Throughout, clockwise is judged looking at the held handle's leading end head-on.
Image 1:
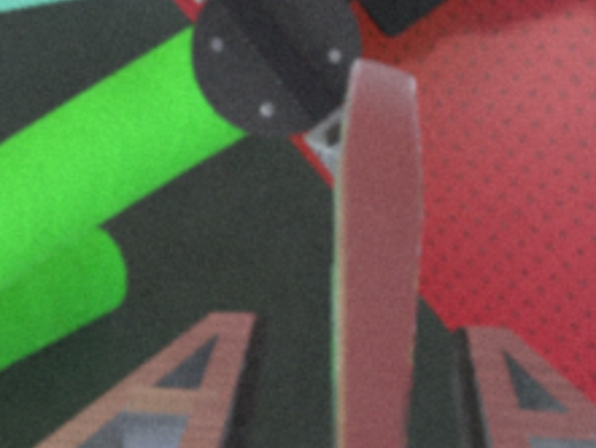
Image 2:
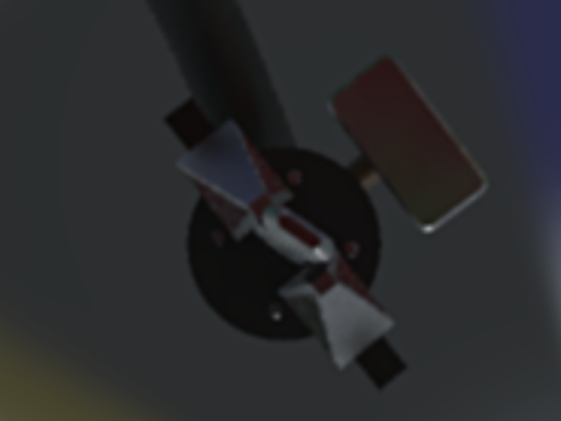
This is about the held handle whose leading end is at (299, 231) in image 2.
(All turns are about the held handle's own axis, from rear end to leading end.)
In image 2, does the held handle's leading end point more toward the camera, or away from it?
Toward
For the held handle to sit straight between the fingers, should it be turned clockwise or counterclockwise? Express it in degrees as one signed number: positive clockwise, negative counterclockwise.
17
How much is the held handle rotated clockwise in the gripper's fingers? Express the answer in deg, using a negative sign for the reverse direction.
-17
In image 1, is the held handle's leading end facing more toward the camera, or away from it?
Away
